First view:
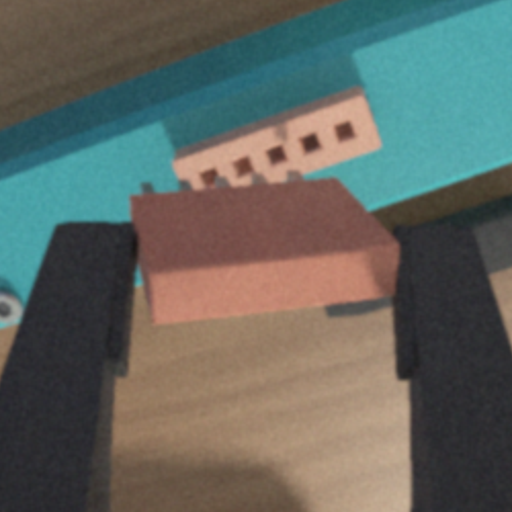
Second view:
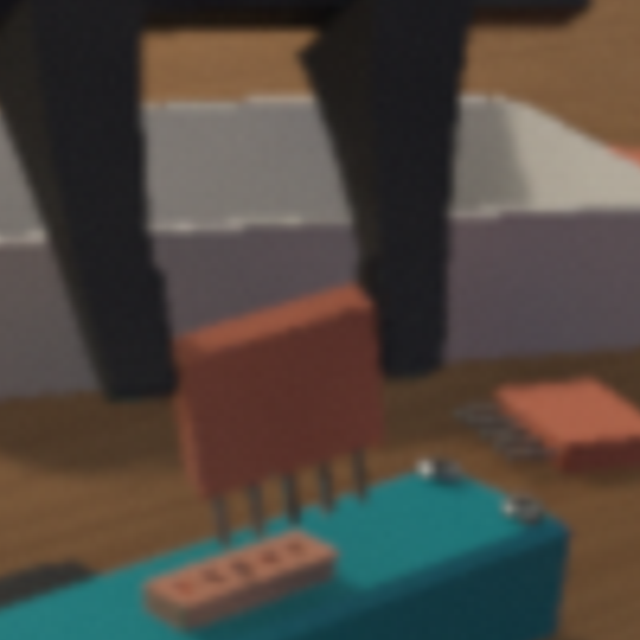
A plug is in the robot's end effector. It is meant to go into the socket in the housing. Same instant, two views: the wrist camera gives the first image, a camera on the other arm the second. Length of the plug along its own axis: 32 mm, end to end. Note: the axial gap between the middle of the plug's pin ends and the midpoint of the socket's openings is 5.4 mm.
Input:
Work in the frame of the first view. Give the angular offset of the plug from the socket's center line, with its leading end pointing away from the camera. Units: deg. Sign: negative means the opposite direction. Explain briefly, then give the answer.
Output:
Leading end at (220, 181)
30 mm back along its center line: (273, 276)
If it were straight, that would be at (205, 311)
The difference has a component of 32.3 px nearer to the camera
At about 7.72 px/mm, that's 32.3 / 7.72 = 4.2 mm
Its rear end leans asin(4.2 / 30) = 8° that way, so its leading end points further from the camera
So: 8
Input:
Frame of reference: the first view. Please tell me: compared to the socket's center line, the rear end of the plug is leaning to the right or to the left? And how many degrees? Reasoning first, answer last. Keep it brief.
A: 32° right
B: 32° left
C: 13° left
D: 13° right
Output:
Leading end at (220, 181)
30 mm back along its center line: (273, 276)
If it were straight, that would be at (205, 311)
The difference has a component of 66.4 px to the right
At about 9.49 px/mm, that's 66.4 / 9.49 = 7.0 mm
Its rear end leans asin(7.0 / 30) = 13° that way, so its leading end points to the left
So: D
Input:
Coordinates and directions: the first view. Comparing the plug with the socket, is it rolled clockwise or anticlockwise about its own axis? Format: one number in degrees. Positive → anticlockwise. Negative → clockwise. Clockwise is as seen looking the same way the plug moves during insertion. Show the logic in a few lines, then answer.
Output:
Across its leading end, its midline runs from (140, 188) to (297, 174)
Matched to the socket, that would run from (147, 215) to (292, 147)
So it's rolled about 22° clockwise
So: -22
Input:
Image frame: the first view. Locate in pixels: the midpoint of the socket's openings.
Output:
(276, 155)
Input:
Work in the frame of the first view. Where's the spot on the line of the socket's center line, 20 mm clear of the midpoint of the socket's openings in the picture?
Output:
(277, 227)
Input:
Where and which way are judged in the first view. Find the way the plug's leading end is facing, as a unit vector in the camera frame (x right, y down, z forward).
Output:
[-0.22, -0.30, 0.93]
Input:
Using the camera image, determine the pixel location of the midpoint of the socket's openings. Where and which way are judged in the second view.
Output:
(243, 567)
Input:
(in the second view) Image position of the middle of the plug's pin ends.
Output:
(294, 521)
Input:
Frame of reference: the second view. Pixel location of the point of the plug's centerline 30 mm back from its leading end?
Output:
(270, 335)
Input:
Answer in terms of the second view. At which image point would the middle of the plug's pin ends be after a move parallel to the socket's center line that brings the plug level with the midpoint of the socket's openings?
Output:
(291, 557)
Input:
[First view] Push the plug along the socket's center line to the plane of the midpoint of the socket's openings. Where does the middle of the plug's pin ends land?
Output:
(222, 163)
